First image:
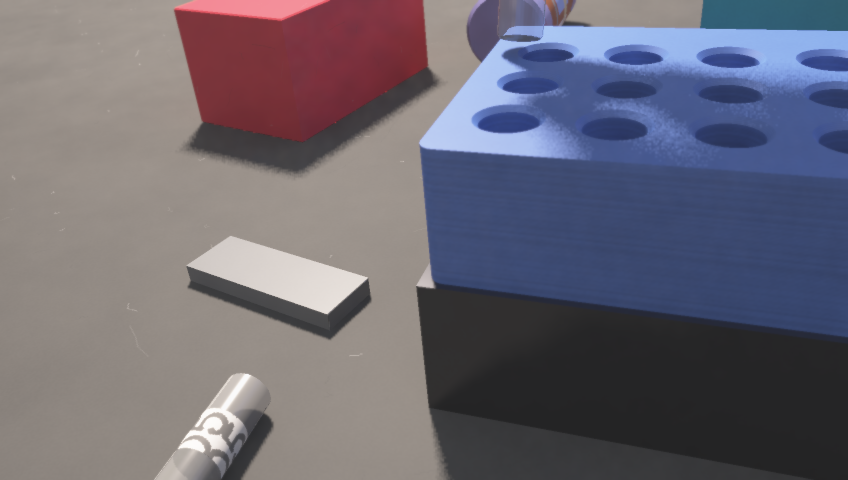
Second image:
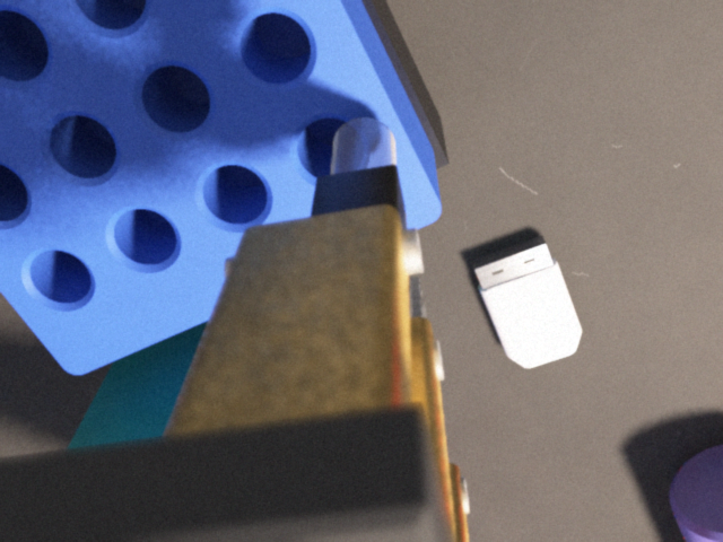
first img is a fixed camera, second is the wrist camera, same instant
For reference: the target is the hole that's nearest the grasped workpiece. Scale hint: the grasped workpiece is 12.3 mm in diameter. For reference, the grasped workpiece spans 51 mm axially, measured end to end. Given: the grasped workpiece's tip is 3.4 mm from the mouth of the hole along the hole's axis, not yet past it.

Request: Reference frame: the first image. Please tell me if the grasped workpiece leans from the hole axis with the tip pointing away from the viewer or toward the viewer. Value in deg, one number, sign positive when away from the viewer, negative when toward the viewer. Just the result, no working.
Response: -7.3

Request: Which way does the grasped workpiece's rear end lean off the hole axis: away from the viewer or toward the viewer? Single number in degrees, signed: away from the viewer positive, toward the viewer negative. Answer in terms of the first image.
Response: +7.3

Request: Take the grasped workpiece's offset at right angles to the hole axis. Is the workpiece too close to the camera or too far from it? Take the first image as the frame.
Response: Too far

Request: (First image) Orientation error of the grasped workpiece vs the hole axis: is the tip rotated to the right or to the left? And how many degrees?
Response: 4.4° left

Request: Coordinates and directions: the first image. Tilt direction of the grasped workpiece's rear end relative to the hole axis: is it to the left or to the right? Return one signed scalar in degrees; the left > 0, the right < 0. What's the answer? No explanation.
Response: -4.4

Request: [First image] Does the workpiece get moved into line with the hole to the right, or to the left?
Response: right

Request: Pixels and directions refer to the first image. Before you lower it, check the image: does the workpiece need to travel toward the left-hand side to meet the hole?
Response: No
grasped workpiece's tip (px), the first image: [519, 38]
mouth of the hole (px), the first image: [548, 51]
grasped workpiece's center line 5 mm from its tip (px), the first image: [521, 19]
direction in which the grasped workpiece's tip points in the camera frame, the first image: [-0.01, 0.91, 0.42]
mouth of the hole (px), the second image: [330, 152]
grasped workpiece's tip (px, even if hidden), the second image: [364, 143]
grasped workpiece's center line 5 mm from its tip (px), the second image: [364, 155]
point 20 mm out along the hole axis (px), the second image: [322, 190]
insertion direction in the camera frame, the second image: [0.02, -0.47, 0.88]
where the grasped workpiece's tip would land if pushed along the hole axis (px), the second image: [364, 138]
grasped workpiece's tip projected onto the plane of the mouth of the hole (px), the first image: [520, 50]
